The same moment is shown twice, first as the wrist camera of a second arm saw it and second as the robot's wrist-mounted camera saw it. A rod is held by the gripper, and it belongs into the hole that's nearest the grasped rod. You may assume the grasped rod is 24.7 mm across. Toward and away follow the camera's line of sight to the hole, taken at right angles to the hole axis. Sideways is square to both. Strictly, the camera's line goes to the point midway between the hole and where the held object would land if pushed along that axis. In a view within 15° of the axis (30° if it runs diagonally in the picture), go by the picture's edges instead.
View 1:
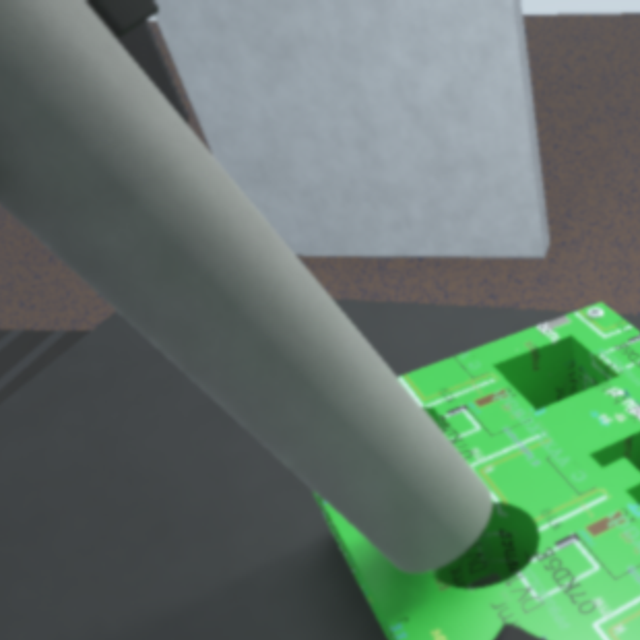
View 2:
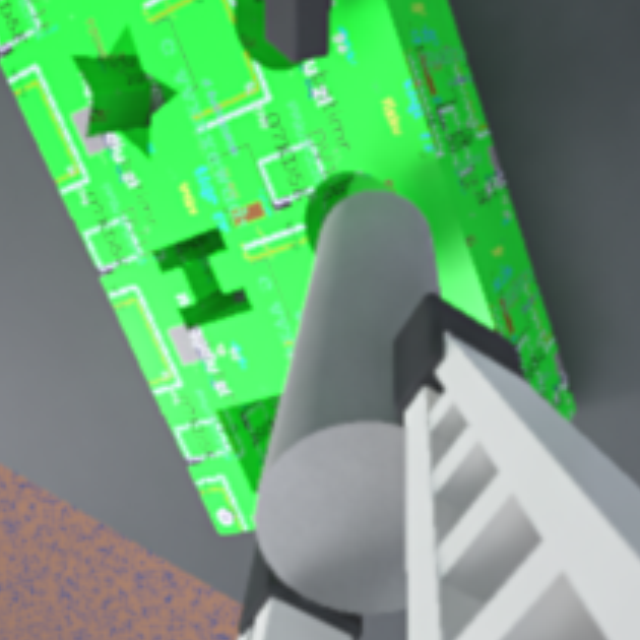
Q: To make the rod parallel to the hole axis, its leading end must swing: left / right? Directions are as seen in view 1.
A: left
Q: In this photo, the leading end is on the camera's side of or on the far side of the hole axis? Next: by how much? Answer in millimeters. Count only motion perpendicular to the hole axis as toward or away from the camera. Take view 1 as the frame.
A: 3.6 mm to the far side
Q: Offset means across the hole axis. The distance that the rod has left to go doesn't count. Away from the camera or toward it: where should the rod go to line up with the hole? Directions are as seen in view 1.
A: Toward it
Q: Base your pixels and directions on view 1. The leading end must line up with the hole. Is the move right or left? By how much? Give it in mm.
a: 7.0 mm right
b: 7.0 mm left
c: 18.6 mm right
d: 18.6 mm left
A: a
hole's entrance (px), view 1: x=481, y=542
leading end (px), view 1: x=440, y=523
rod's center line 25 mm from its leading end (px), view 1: x=363, y=442
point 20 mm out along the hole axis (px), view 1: x=463, y=473
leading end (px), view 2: x=376, y=247
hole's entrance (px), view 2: x=353, y=227
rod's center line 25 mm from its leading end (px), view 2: x=375, y=283
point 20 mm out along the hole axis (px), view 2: x=315, y=248
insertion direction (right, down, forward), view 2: [0.36, -0.41, 0.84]
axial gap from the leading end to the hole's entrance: 5.3 mm
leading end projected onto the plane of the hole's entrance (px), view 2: x=384, y=241
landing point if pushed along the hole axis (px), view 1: x=445, y=540
